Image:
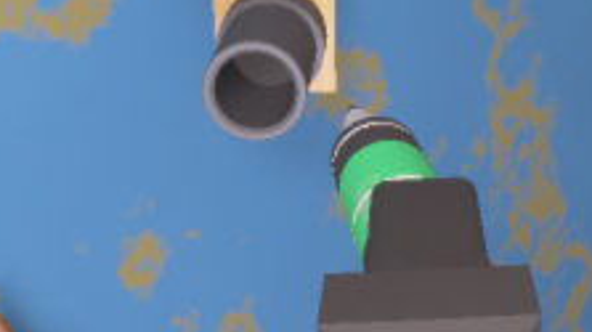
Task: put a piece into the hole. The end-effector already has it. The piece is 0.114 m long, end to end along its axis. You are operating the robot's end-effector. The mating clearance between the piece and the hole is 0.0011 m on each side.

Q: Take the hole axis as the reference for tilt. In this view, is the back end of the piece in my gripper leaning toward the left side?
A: No

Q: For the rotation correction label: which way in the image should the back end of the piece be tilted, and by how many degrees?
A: Left, 7°

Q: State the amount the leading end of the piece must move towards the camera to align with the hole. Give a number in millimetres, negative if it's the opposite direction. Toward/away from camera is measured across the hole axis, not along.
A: -6.4

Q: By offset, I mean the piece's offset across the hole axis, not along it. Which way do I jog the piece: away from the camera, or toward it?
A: away

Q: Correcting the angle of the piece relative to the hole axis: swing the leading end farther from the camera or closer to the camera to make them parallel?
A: closer

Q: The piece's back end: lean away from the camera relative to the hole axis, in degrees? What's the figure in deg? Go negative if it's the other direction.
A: -8
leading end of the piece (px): [352, 108]
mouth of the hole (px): [253, 92]
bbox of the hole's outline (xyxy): [213, 53, 294, 130]
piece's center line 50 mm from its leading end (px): [381, 173]
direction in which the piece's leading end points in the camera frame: [-0.17, -0.26, 0.95]
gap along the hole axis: 11.7 mm
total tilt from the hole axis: 11 deg
